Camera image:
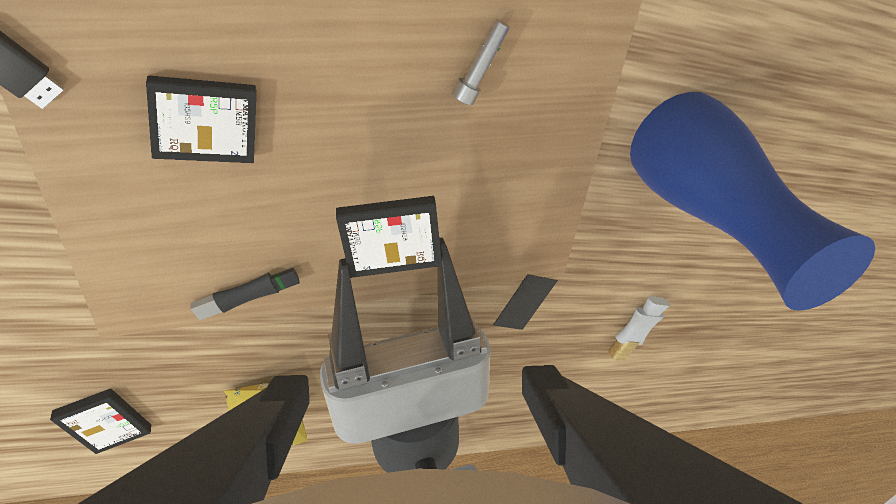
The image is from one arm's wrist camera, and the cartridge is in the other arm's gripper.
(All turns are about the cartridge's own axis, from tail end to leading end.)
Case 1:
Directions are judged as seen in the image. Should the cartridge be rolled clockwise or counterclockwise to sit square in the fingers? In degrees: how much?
Counterclockwise, 10 degrees
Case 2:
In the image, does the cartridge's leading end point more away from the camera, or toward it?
Toward
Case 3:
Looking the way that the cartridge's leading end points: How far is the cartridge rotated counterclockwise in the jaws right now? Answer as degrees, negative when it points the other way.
10
